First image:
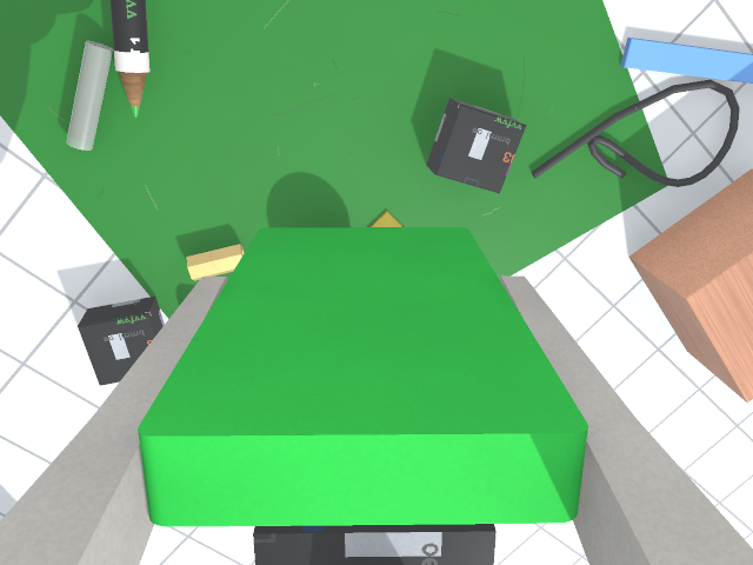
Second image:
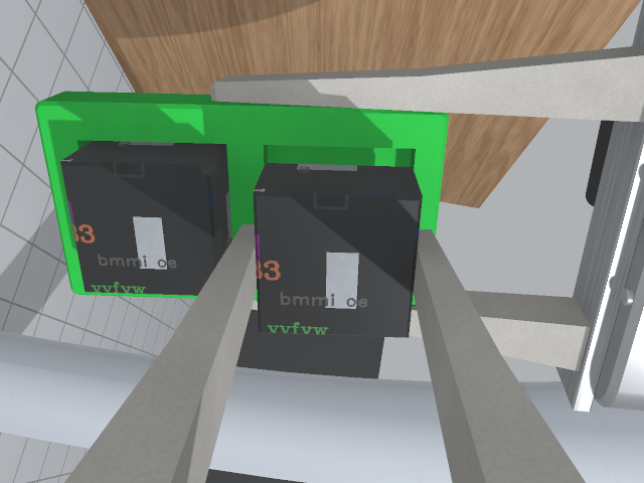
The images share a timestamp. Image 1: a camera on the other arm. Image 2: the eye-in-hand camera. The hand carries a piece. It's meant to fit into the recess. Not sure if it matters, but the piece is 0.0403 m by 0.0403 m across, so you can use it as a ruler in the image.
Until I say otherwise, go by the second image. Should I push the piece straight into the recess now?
Yes. It's lined up and straight, so push it straight in.
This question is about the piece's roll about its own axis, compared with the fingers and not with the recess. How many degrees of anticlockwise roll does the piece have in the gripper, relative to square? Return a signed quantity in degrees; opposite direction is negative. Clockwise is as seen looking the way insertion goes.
0
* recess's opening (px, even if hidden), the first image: (368, 421)
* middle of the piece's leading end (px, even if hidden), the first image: (373, 457)
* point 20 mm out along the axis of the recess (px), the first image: (368, 509)
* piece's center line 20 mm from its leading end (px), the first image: (373, 542)
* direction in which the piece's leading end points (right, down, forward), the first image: [0.00, -0.95, -0.33]
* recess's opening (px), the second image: (337, 217)
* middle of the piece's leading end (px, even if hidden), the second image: (336, 230)
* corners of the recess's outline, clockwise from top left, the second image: (263, 144), (415, 148), (403, 282), (267, 278)
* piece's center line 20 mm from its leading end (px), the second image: (335, 262)
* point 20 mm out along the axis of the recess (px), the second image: (336, 245)
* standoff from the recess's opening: 8.1 mm
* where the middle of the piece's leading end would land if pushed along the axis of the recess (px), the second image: (337, 219)
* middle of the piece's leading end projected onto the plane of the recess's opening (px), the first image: (373, 421)
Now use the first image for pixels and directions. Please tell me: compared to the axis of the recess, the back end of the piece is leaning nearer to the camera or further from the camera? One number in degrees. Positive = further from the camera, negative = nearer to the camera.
0
